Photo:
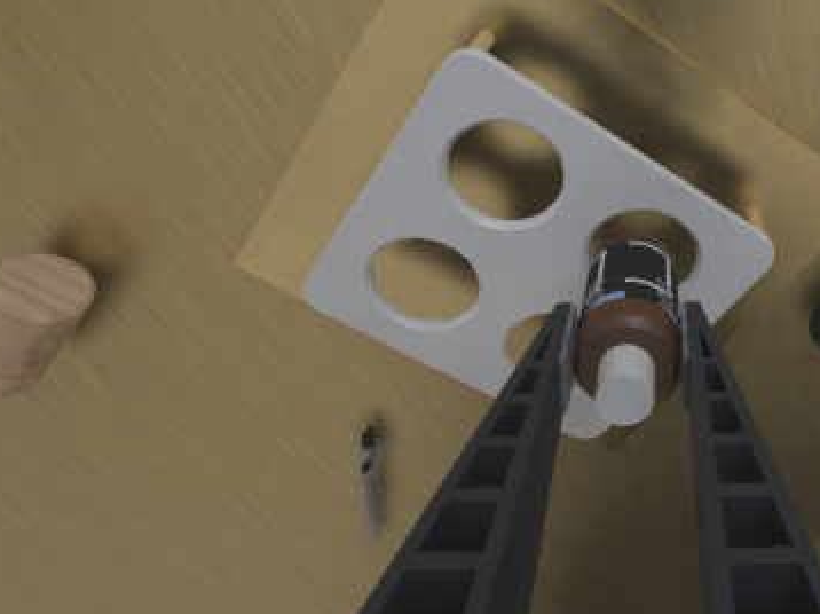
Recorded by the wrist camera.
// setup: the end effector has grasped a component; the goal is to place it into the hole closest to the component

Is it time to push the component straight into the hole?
No. Tilt the component's rear end 9.9° away from the camera, pivoting on its leading end. Then push it straight in.

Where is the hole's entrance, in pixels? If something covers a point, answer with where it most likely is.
[642, 259]

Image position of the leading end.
[633, 269]

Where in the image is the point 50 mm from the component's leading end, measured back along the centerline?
[626, 367]

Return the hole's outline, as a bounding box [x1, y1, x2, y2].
[586, 213, 697, 303]

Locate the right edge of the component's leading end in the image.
[669, 271]

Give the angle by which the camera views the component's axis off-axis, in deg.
27.8°

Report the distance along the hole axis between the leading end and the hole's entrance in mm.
3.6 mm

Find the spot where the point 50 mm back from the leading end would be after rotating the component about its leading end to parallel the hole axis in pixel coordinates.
[625, 395]

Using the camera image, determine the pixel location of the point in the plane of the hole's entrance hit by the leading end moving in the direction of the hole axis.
[633, 262]

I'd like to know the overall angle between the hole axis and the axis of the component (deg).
9.9°
